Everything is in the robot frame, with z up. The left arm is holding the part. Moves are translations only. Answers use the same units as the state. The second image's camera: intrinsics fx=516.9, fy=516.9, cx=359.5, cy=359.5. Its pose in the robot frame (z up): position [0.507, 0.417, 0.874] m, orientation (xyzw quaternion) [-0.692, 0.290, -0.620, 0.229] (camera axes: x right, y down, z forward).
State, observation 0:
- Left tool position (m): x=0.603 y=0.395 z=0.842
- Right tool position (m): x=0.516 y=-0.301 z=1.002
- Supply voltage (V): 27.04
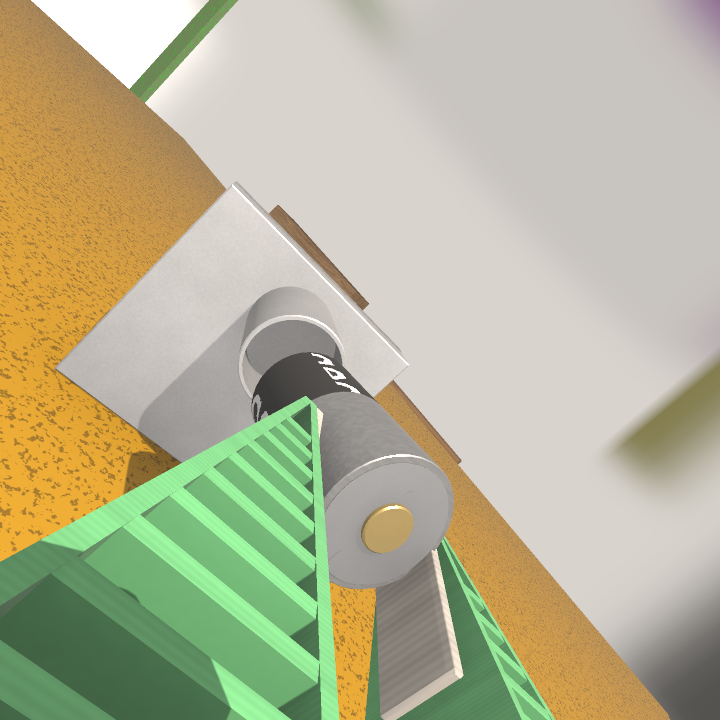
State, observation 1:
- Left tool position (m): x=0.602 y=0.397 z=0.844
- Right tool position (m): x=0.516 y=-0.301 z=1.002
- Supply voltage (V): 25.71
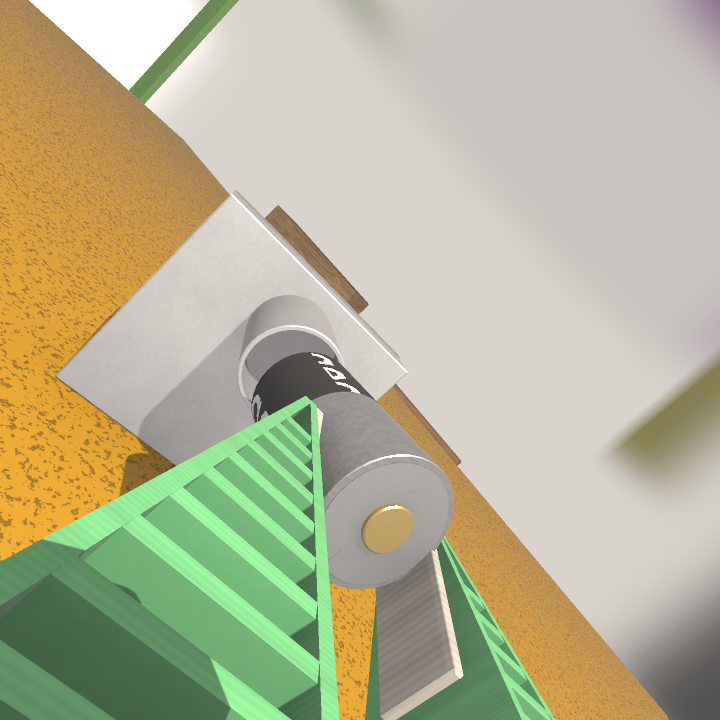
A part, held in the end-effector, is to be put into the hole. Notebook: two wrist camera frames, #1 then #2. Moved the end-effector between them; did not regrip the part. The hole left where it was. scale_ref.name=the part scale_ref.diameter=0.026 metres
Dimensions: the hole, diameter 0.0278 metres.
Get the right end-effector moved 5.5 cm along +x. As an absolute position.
x=0.571 y=-0.301 z=1.002
